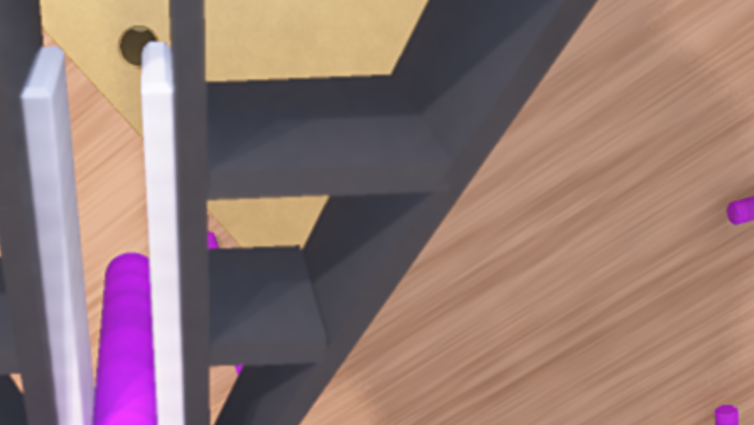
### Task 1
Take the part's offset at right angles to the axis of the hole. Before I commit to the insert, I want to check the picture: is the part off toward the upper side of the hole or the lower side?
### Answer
It's off toward the lower side in the picture.
